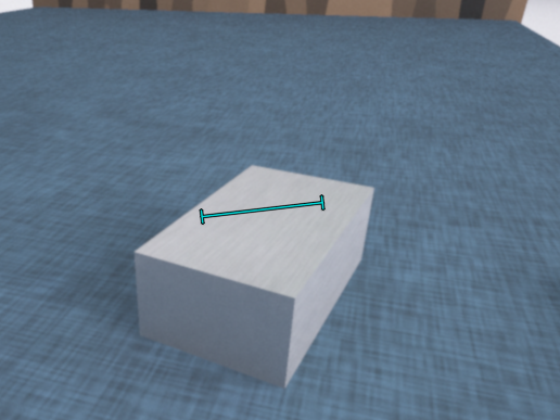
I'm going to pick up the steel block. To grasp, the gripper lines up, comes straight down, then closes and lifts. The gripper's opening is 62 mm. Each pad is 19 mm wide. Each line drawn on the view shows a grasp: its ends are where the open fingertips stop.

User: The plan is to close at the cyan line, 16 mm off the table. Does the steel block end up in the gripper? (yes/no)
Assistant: no
